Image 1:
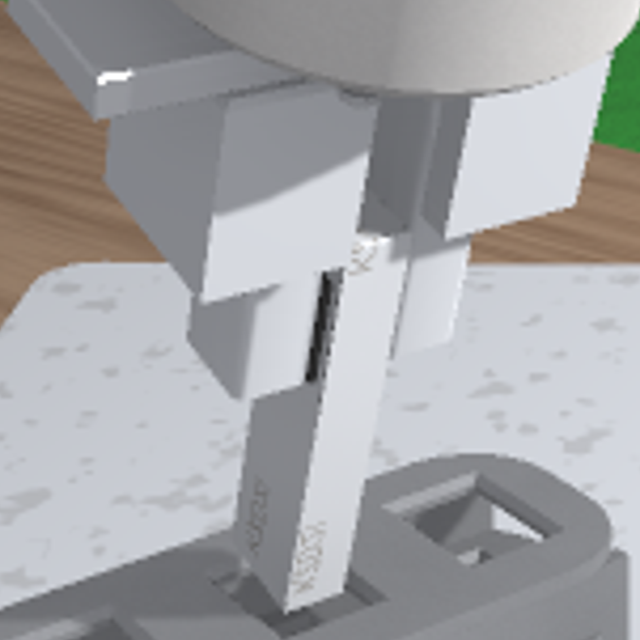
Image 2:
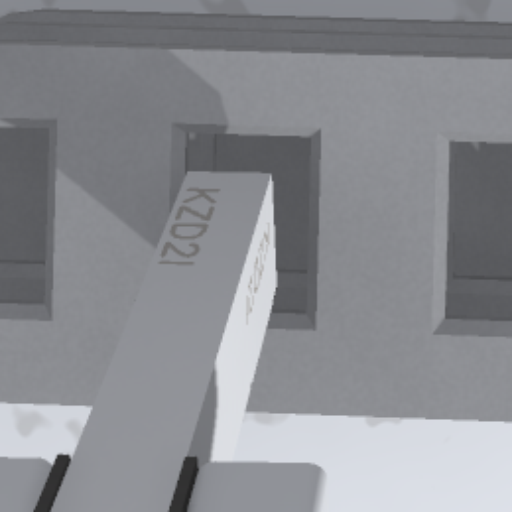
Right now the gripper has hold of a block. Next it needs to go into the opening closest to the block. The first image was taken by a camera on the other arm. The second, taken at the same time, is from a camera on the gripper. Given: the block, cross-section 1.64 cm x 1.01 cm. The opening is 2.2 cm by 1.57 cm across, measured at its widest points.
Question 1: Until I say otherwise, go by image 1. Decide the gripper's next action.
Tilt the block's rear end 10.3 deg left and 16.3 deg farther from the camera, pivoting on its tip. Then slide it straight in.
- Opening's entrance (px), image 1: [293, 584]
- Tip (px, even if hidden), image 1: [286, 568]
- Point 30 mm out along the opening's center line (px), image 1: [278, 407]
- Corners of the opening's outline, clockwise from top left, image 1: [212, 572], [301, 539], [375, 597], [284, 633]
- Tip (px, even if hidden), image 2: [233, 227]
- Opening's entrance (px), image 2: [243, 226]
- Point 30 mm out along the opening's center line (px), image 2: [176, 317]
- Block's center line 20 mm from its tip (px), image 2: [196, 343]
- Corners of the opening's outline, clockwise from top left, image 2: [183, 135], [309, 139], [304, 318], [178, 313]
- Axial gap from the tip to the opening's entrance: 2.8 mm
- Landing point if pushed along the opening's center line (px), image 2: [239, 220]
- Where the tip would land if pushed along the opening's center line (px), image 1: [287, 584]
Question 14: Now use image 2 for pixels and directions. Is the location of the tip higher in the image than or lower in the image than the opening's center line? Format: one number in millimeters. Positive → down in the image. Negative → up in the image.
-0.7
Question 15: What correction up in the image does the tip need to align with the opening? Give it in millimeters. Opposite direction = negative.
-0.7
